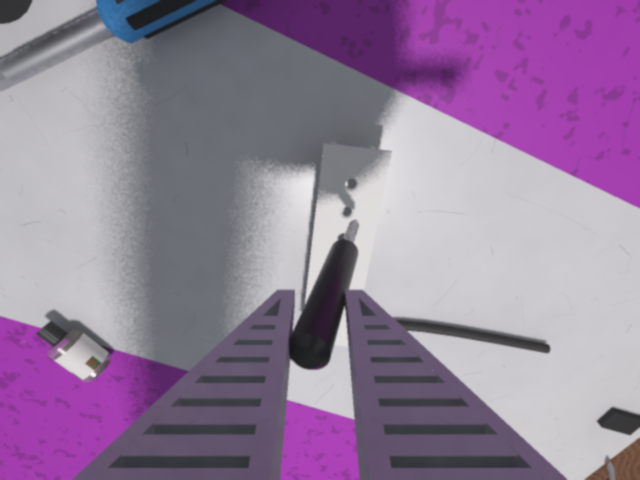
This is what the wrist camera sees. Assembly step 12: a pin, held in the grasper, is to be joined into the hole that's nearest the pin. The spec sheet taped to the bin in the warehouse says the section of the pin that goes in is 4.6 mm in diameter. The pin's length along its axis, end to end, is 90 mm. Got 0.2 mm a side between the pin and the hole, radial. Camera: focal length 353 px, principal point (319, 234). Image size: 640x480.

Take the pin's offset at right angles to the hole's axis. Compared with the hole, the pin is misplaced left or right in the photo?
Right
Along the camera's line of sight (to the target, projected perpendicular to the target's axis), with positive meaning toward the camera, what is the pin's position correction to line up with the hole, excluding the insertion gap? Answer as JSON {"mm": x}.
{"mm": 1.3}
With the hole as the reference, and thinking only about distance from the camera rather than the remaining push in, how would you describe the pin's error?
Further from the camera than the target
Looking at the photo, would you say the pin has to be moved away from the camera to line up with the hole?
No
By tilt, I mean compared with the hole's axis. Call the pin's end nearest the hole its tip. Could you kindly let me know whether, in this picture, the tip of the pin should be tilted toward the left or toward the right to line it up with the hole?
The tip should be tilted toward the left.
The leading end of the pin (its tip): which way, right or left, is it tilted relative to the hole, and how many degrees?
Right, 11°
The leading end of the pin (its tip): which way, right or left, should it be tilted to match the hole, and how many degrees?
Left, 11°
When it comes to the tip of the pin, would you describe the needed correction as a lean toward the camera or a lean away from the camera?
Toward
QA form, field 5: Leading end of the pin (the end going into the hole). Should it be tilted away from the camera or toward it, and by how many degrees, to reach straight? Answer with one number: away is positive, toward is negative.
-6°
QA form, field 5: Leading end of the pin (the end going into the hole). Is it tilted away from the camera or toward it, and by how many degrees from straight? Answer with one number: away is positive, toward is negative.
6°
